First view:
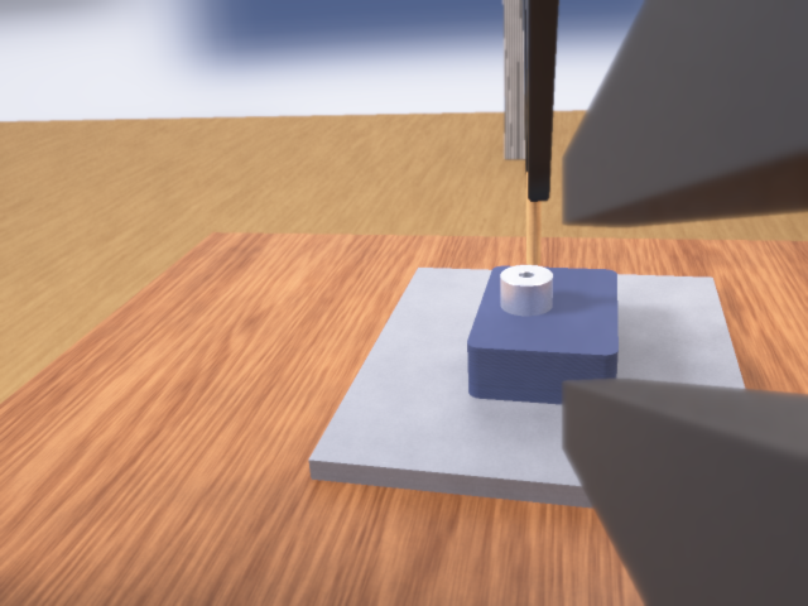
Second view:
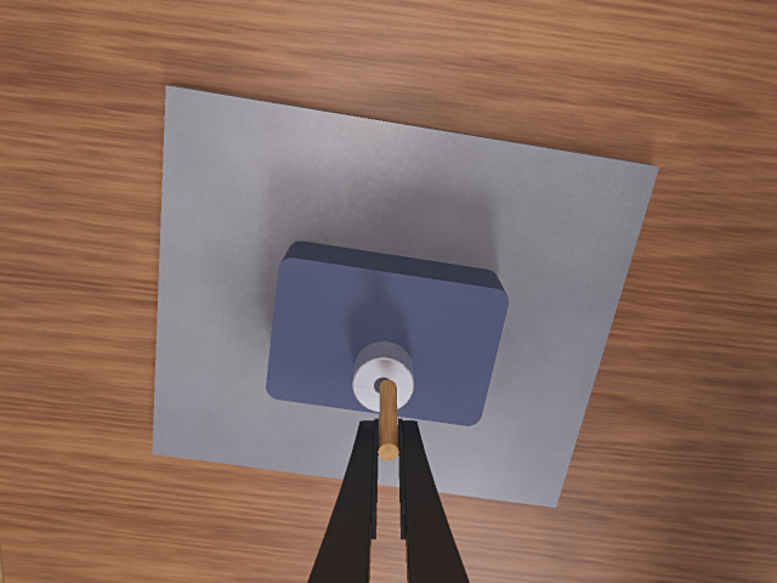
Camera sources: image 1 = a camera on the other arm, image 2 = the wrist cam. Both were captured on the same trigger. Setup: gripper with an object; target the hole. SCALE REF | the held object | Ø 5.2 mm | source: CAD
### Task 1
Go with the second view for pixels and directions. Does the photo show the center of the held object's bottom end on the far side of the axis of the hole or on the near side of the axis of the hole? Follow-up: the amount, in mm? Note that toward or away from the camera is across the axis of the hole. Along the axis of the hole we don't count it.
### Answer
Near side, 2.4 mm
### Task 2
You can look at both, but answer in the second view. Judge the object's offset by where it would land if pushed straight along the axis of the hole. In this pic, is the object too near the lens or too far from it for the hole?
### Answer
Too near
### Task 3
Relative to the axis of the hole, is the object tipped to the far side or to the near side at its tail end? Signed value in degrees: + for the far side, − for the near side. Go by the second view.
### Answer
0
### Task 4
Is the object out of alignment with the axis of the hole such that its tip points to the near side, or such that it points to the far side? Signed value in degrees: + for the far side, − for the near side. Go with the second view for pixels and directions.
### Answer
0
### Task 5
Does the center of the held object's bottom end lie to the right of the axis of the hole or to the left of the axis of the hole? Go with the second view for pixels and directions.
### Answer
Right
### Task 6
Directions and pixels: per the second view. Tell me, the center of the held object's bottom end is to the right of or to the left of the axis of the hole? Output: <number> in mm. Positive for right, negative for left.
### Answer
1.5
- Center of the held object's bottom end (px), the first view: [533, 262]
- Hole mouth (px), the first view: [526, 274]
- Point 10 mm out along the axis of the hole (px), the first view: [526, 249]
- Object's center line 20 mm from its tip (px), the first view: [533, 210]
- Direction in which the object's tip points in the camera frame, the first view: [0.07, 0.91, 0.42]
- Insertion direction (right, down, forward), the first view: [0.06, 0.91, 0.42]
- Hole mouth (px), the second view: [383, 386]
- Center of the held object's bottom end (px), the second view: [388, 387]
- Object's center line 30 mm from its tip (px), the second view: [388, 444]
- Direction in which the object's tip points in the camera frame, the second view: [0.00, -0.35, 0.94]
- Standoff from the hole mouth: 5.2 mm
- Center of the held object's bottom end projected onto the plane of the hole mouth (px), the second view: [388, 379]
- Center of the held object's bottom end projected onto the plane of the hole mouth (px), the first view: [533, 275]
